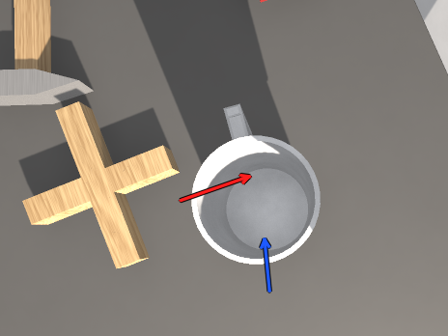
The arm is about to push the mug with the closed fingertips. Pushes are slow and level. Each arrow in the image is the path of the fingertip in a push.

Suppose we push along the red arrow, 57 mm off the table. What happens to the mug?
It slides, and turns clockwise by about 35° (seen from above).

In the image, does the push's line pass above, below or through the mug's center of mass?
Above it
